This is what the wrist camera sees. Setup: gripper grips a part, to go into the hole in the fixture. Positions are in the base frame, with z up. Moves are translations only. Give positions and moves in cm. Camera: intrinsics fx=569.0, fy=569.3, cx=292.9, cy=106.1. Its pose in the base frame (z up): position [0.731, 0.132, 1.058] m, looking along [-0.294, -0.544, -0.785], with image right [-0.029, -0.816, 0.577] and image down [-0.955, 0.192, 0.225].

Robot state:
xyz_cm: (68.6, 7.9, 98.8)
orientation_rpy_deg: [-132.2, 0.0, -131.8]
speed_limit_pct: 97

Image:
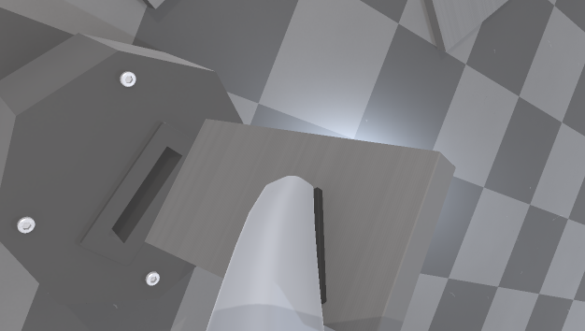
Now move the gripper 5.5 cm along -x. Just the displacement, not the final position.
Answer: (-5.5, 0.0, 0.0)
